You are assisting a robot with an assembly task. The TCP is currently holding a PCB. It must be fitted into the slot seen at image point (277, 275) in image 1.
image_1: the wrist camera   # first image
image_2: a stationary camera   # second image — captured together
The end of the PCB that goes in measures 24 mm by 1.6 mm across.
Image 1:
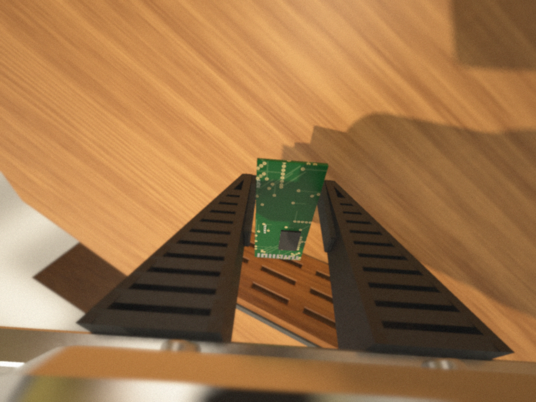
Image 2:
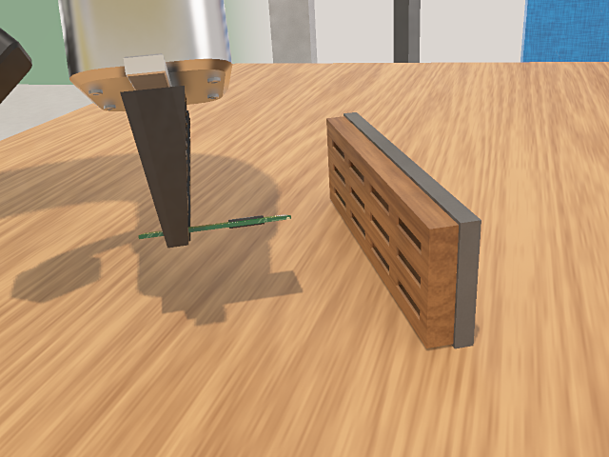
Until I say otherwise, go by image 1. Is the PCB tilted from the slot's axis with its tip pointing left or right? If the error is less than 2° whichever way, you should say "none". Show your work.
Tip at [277, 257]
50 mm back along its center line: [288, 185]
If it were straight, that would be at [288, 185]
The difference has a component of 0.0 px left
At about 2.72 px/mm, that's 0.0 / 2.72 = 0.0 mm
Its rear end leans asin(0.0 / 50) = 0° that way
Answer: none
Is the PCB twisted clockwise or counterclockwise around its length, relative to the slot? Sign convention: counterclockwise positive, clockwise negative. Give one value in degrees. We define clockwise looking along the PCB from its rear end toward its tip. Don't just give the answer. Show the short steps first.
Across its tip, its midline runs from [254, 255] to [300, 259]
Matched to the slot, that would run from [257, 248] to [298, 266]
So it's rolled about 22° counterclockwise
Answer: 22
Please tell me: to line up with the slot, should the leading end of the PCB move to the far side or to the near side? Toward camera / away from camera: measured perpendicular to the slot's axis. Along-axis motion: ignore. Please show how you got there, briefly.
Image 1: tip at [277, 257], slot at [277, 275]
Image 2: tip at [287, 216], slot at [379, 228]
Let g be the gap along the axis, d the offset away from image 1's camera, and s the offset to the right in image 1
s ≈ -2.1 mm
In image 1 it looks 8.7 mm out along the axis: 0.46 g + 0.89 d + 0.01 s = 8.7
In image 2 it looks 37.4 mm out along the axis: 0.96 g + 0.05 d + 0.26 s = 37.4
Solving: g = 40.1 mm, d = -10.9 mm
Answer: far side
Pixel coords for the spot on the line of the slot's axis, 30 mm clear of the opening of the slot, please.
[282, 251]
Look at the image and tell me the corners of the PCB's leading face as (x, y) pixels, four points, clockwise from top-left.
[254, 254], [300, 257], [300, 260], [254, 257]
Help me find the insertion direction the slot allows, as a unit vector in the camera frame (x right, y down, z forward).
[-0.06, 0.71, 0.70]
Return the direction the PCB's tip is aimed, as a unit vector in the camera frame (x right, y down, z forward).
[-0.06, 0.71, 0.70]
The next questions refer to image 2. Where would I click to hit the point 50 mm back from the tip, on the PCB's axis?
[167, 232]
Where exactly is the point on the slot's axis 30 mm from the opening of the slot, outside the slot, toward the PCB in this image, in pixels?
[312, 237]
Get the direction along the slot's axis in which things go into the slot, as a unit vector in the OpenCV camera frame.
[0.98, -0.13, 0.15]
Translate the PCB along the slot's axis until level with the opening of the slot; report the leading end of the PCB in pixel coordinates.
[378, 204]
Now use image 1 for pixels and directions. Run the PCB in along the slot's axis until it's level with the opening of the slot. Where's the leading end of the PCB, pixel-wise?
[272, 289]
